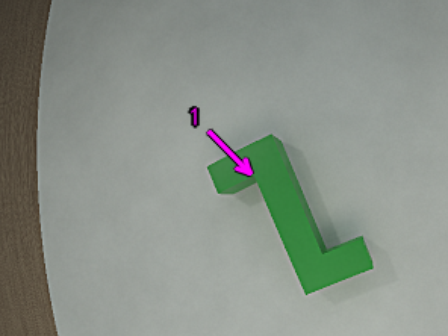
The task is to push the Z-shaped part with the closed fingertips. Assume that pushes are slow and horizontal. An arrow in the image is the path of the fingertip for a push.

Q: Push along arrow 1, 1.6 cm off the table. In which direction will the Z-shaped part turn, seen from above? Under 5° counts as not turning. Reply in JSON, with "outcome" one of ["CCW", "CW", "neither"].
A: {"outcome": "neither"}
